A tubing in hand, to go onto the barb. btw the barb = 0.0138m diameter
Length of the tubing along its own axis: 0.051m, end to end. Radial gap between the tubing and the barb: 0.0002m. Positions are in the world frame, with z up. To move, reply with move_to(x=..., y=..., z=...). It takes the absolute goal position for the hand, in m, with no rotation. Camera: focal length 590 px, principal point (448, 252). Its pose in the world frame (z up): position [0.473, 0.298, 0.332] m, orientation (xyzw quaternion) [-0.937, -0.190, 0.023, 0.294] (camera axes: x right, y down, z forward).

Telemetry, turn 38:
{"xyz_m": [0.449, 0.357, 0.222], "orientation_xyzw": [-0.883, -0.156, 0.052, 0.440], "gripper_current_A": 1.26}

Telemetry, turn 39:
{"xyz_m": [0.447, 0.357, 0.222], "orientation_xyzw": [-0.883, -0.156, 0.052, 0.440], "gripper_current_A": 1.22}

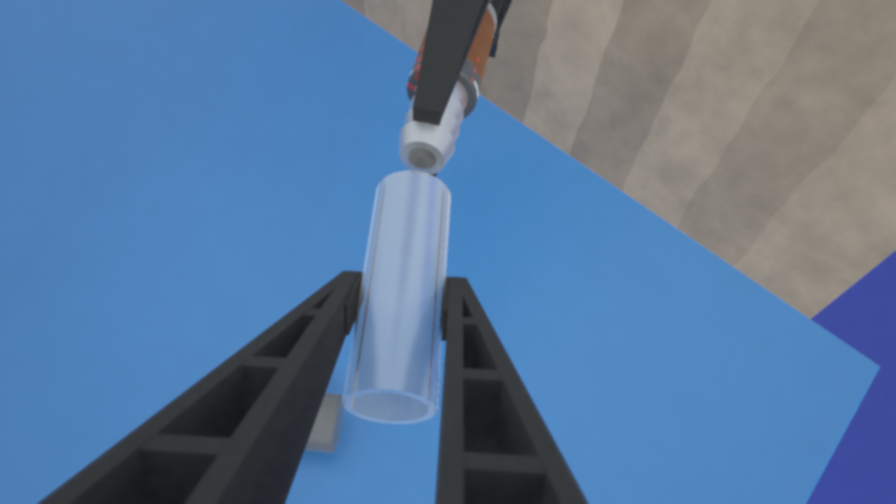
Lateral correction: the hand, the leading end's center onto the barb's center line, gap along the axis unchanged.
move_to(x=0.447, y=0.357, z=0.226)
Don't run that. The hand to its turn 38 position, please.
move_to(x=0.449, y=0.357, z=0.222)
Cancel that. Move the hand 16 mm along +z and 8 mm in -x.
move_to(x=0.439, y=0.357, z=0.238)
